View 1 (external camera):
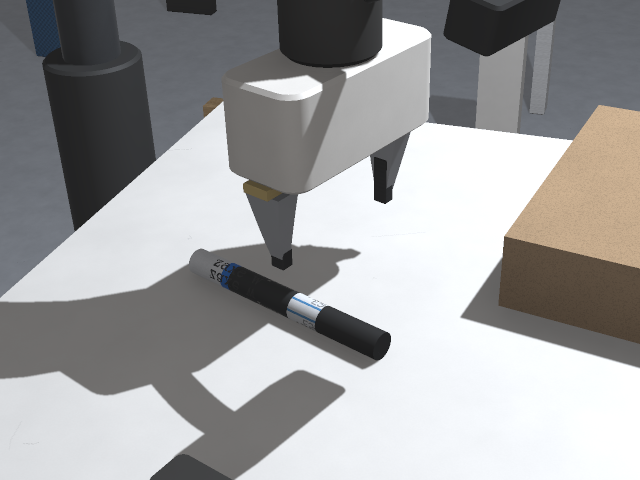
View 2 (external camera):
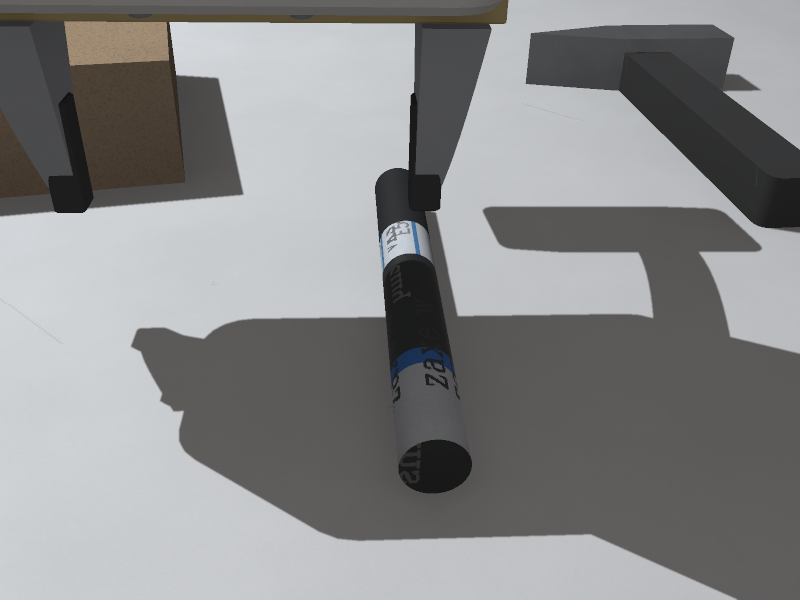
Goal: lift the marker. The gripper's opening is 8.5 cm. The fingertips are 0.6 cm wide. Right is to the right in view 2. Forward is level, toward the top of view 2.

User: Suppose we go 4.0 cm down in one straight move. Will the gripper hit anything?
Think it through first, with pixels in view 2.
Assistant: Path of the gripper's tip: [251, 204] to [261, 326]
Height above the table: 3.5 cm to -0.5 cm
After 1.9 cm, a finger hits the marker at [412, 271].
Answer: Yes.
